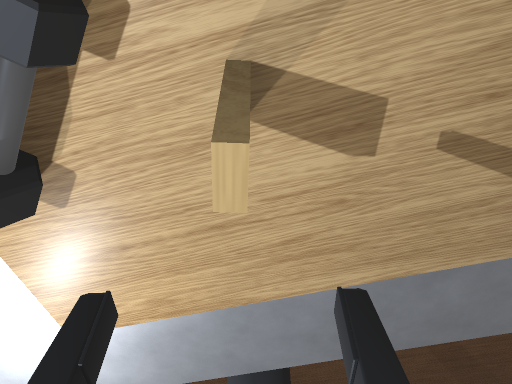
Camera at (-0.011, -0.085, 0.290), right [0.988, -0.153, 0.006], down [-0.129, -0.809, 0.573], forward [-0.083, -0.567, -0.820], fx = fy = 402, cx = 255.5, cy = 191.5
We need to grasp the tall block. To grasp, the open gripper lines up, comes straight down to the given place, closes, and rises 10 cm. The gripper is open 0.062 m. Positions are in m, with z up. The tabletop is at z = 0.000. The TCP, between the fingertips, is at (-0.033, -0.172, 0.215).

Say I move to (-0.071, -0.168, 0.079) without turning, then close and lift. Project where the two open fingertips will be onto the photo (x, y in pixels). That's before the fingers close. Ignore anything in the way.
(115, 110) and (225, 108)

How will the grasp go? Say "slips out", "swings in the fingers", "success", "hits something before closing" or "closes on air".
hits something before closing

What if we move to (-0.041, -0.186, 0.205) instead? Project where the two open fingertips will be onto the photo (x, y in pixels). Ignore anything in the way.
(115, 307) and (308, 303)

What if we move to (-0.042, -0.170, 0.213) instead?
(82, 295) and (301, 291)
